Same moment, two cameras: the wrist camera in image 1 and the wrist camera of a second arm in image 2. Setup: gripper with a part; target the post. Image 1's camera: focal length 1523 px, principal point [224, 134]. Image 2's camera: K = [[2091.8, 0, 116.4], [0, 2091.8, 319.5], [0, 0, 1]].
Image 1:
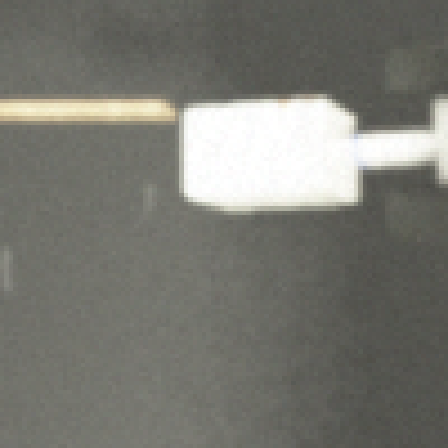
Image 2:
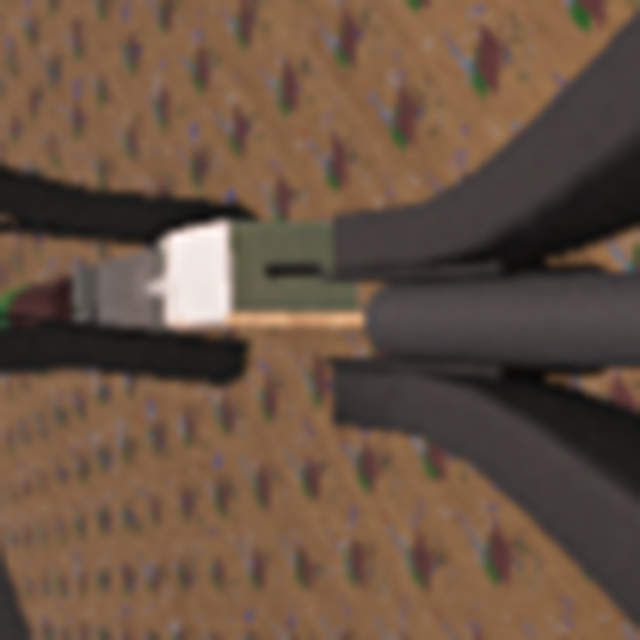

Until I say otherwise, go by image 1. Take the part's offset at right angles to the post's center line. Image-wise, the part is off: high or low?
Low
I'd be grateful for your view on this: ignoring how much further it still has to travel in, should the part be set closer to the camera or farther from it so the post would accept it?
closer
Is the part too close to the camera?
No.
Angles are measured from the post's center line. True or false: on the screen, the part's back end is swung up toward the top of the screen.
True
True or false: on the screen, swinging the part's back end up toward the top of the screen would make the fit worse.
True
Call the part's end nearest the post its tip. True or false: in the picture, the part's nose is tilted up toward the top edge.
False
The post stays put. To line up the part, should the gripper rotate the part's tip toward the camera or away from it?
Rotate the tip 6° toward the camera.
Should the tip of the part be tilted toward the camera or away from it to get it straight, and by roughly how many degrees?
Toward the camera, 6°
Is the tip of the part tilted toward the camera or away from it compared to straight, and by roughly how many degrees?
Away from the camera, 6°
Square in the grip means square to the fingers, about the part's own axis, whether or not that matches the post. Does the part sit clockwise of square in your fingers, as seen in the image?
Yes
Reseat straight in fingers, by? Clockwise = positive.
-8°
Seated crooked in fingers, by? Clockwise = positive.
+8°
